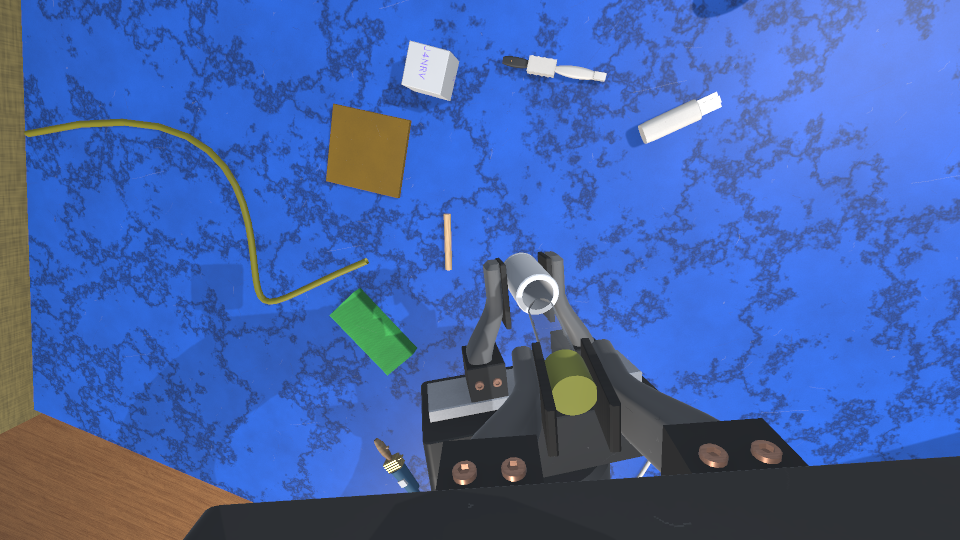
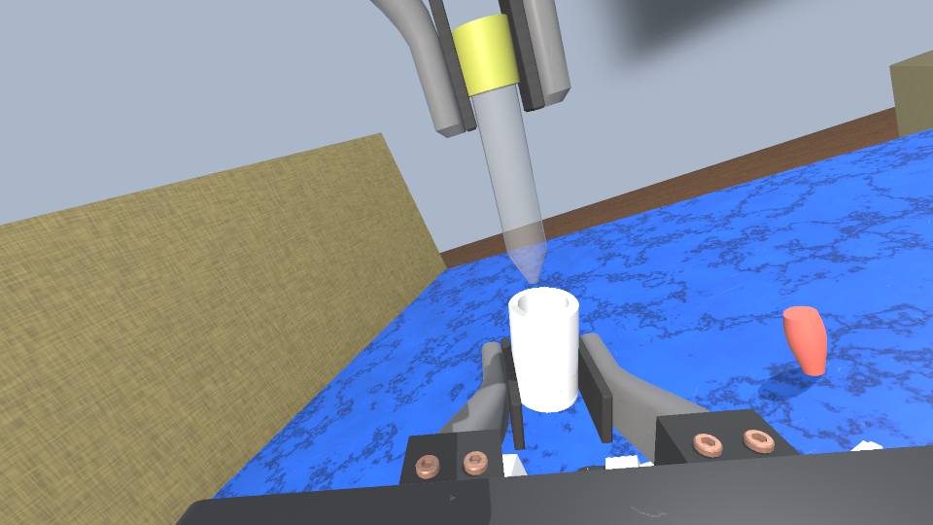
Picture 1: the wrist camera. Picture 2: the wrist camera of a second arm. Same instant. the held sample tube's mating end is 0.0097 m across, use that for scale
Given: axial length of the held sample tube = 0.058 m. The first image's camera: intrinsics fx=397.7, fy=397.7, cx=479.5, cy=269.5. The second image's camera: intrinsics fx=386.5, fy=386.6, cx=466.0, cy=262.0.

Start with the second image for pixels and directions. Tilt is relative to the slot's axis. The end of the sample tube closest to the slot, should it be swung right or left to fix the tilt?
It should be swung left.
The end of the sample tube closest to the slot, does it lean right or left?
It leans right.
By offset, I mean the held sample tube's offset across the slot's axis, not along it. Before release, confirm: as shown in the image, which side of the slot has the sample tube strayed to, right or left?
Left
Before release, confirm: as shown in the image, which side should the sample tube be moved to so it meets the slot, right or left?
Right
